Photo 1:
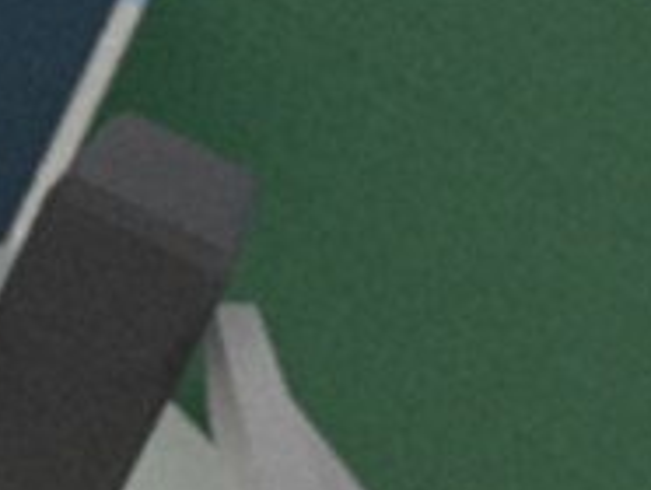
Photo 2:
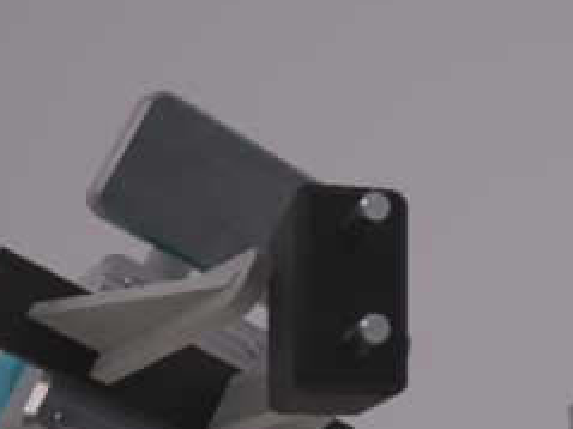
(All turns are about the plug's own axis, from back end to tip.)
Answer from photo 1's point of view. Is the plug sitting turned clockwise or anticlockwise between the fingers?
clockwise

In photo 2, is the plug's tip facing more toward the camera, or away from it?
toward

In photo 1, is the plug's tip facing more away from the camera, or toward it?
away

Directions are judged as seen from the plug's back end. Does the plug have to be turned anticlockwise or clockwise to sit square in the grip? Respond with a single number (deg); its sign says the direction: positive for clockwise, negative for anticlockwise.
-25
